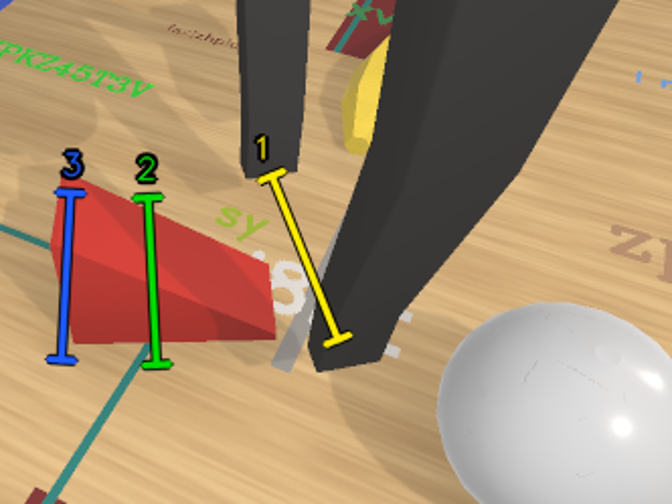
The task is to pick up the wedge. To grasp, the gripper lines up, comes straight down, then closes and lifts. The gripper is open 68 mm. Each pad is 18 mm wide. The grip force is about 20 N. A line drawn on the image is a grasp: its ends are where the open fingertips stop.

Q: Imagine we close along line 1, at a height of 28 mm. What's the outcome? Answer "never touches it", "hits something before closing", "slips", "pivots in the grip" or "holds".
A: never touches it
